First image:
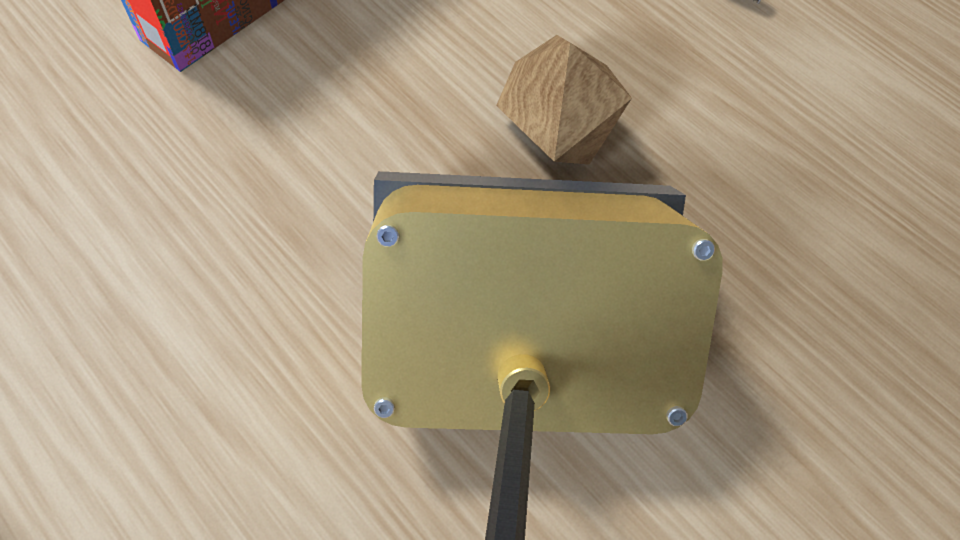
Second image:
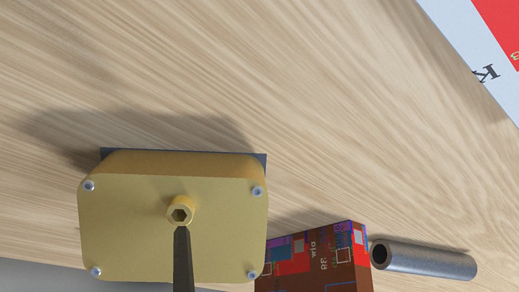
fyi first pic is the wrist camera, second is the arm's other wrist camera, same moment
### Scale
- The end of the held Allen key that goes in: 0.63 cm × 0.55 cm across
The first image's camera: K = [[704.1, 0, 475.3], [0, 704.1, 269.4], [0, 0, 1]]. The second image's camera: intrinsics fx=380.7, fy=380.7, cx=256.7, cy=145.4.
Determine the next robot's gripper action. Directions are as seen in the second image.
Swing the held Allen key's rear end 7 degrees left and 7 degrees away from the camera, pivoting on its tip. Shift the held Allen key 2.9 mm left and 1.7 mm toward the camera. Then push it straight in.
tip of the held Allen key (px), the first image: (520, 400)
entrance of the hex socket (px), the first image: (525, 391)
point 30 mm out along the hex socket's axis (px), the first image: (543, 466)
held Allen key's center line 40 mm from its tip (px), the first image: (505, 535)
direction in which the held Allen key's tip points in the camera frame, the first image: [0.12, -0.37, 0.92]
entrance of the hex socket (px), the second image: (179, 215)
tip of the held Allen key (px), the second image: (181, 232)
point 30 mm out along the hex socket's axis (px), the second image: (165, 257)
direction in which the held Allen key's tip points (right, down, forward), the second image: [-0.21, -0.22, 0.95]
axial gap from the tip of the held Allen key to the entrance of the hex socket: 9.1 mm
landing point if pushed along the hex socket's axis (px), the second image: (184, 220)
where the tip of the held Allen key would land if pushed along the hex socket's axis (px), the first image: (515, 381)
